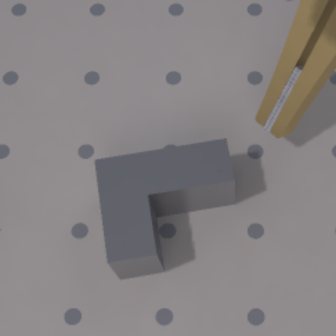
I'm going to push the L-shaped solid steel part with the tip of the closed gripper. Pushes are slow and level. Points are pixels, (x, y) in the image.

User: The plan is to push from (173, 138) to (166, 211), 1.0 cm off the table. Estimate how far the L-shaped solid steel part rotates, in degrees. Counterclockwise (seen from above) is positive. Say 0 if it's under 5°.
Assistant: -28
